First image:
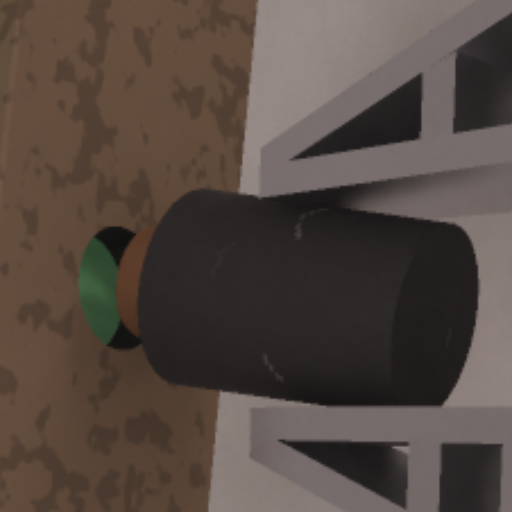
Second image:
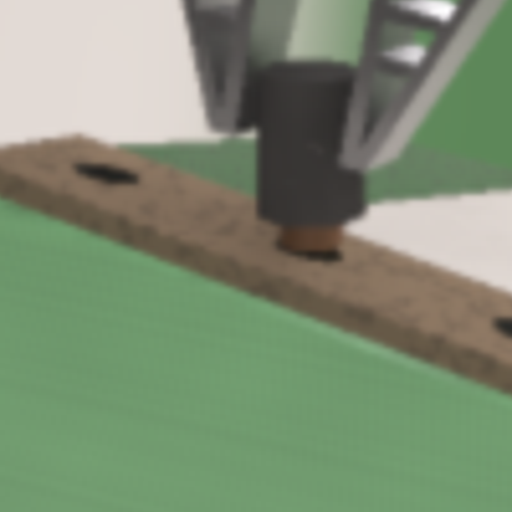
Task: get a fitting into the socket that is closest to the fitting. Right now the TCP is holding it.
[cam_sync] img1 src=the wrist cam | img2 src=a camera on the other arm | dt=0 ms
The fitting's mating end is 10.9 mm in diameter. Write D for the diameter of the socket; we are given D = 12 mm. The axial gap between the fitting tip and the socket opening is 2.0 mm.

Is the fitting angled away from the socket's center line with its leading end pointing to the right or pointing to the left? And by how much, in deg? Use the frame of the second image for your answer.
13° right

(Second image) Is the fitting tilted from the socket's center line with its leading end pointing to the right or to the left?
right

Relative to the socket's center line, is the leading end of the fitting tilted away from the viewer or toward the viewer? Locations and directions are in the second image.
away

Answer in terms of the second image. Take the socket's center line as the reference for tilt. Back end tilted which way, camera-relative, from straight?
Toward the camera.

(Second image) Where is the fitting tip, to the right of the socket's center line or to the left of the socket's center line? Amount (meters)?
0.0002 m right

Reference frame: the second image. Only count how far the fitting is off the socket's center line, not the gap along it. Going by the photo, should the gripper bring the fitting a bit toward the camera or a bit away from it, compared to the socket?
A bit away from the camera, 1.7 mm.

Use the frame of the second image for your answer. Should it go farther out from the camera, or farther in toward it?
Farther out from the camera, 1.7 mm.
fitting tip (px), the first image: (147, 281)
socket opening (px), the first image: (120, 288)
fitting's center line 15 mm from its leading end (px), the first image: (284, 300)
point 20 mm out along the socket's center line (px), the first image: (295, 265)
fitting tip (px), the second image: (311, 241)
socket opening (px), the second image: (308, 249)
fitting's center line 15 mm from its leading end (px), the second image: (311, 155)
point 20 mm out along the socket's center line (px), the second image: (336, 137)
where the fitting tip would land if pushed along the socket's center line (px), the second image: (309, 252)
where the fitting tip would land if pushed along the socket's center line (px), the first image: (131, 283)

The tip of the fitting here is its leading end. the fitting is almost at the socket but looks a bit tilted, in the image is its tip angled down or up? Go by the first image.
its tip is angled up.

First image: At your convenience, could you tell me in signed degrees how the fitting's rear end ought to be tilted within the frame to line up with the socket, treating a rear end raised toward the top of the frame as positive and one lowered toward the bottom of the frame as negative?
+13°

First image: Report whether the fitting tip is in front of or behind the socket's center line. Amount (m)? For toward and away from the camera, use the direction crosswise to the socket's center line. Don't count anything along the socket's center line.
0.0017 m behind

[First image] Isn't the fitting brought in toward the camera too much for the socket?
No
